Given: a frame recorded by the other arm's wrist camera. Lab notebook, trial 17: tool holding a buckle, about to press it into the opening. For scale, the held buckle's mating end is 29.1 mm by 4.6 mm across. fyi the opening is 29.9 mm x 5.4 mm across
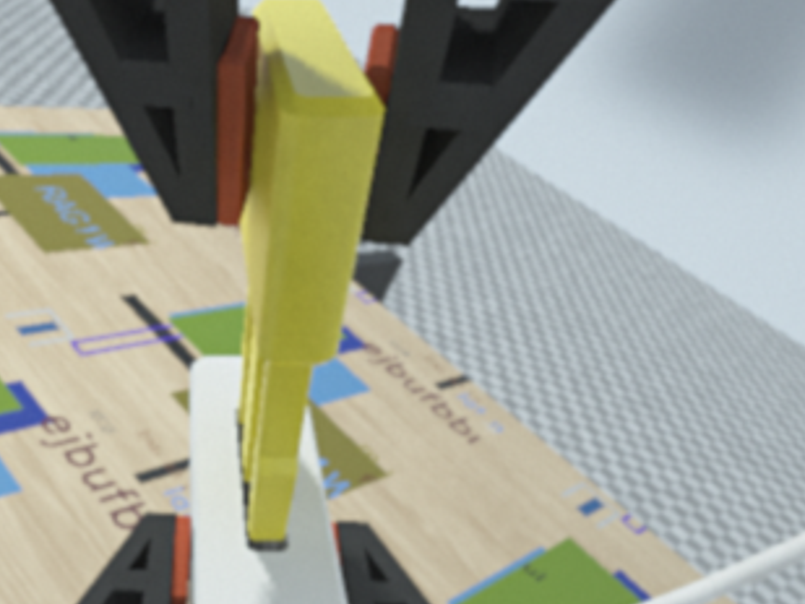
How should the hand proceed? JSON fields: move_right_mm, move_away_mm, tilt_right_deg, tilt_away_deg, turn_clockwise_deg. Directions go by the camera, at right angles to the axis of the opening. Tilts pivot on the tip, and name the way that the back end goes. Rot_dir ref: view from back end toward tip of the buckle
{"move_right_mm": 0.0, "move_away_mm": 0.3, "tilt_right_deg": 0, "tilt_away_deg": 0, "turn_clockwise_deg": 0}

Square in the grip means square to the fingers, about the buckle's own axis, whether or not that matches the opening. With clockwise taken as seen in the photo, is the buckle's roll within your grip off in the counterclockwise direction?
Yes

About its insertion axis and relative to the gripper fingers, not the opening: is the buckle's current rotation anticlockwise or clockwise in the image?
anticlockwise
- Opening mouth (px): [259, 471]
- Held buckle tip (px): [259, 470]
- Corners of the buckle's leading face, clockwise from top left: [237, 412], [268, 412], [285, 539], [248, 539]
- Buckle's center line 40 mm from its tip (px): [296, 153]
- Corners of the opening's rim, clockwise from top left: [234, 406], [269, 406], [289, 551], [246, 551]
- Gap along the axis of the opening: 0.6 mm
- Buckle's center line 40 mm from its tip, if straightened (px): [295, 152]
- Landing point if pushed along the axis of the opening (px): [259, 473]
